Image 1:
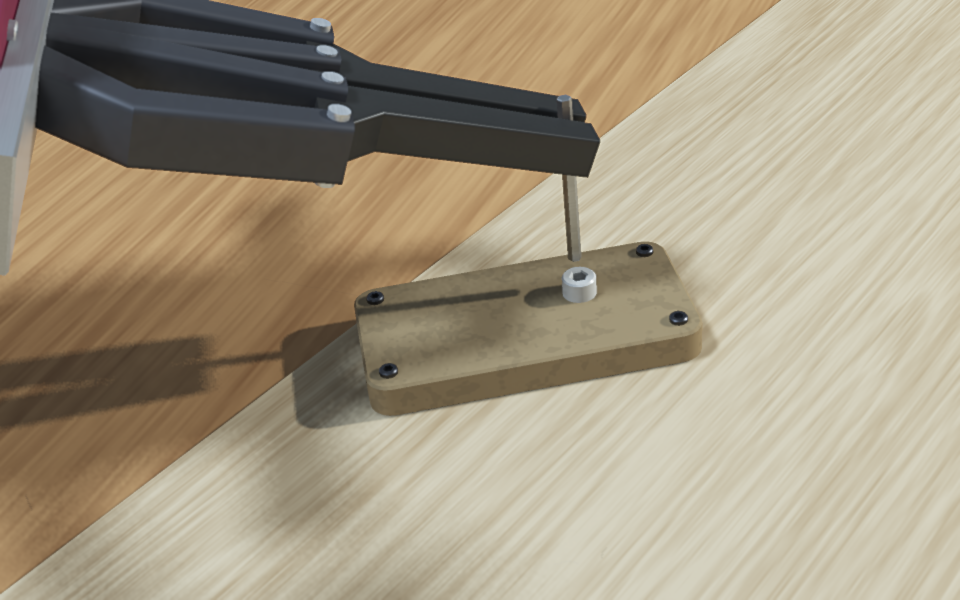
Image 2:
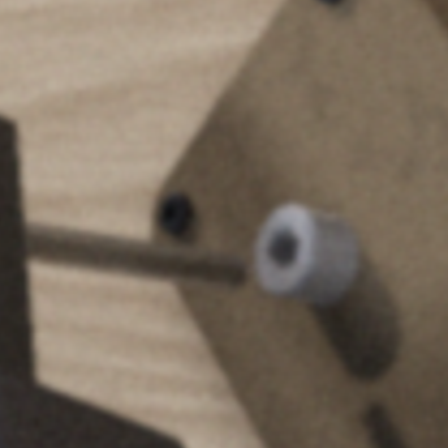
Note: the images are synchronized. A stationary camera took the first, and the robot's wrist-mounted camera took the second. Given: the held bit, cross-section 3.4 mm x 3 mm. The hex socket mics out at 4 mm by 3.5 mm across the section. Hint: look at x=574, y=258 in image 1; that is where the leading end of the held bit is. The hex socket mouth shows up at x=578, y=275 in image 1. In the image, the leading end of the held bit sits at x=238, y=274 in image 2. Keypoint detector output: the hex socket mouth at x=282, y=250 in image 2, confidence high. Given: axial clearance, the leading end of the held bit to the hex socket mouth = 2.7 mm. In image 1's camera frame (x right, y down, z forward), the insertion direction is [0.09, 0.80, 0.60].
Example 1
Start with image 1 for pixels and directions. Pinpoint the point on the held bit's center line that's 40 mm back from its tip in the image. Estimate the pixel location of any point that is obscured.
x=564, y=109
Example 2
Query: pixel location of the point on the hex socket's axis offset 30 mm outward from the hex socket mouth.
x=572, y=168
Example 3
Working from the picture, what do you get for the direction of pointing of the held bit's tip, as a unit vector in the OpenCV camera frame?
[0.10, 0.82, 0.57]
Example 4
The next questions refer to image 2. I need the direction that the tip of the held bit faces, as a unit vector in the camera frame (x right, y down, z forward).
[0.87, 0.15, 0.47]
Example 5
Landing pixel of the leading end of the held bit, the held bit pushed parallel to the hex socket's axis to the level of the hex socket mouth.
x=262, y=278
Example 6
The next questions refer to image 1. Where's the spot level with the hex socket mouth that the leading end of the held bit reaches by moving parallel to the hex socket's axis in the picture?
x=575, y=267
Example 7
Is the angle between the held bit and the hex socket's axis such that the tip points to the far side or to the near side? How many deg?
Near side, 2°
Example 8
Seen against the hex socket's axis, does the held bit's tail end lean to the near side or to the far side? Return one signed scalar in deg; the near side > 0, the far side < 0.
-2
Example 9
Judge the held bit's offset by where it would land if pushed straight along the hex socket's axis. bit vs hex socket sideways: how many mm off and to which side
1 mm, left
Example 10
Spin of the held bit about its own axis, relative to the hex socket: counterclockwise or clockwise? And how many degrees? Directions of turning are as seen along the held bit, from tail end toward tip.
Can't tell exactly from this view: somewhere between 14° clockwise and 14° counterclockwise. A closer look or another angle would help.
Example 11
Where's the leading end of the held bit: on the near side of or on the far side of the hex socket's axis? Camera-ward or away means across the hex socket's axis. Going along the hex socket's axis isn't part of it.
Far side
